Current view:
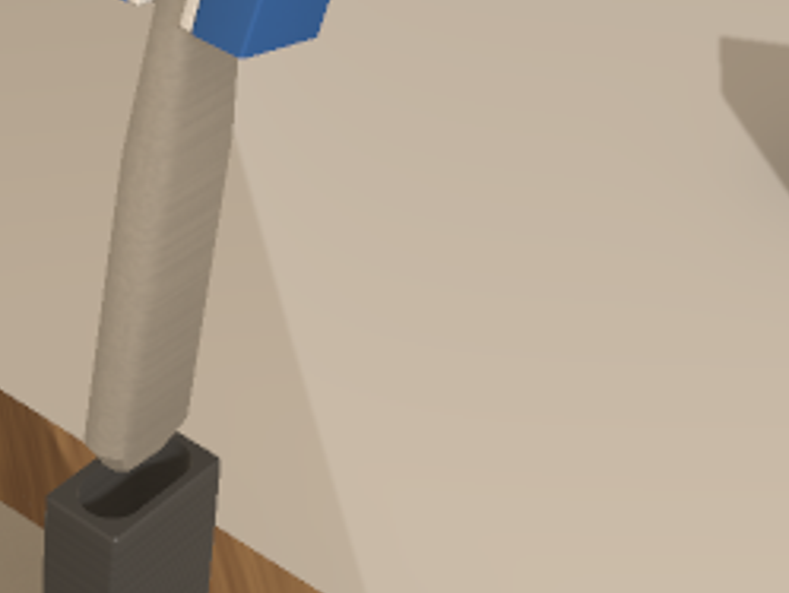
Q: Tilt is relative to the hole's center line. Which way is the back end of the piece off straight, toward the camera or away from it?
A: Away from the camera, by 5°.
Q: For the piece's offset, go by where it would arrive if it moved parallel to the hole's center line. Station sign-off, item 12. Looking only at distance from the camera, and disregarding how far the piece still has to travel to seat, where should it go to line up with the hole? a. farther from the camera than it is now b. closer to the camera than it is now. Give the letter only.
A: b
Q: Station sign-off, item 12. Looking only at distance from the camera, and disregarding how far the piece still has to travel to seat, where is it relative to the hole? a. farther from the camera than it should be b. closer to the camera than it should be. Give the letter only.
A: a
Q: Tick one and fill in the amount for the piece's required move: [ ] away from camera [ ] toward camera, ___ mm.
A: Toward camera, 1.7 mm
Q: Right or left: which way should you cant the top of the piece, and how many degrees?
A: Left, 4 degrees
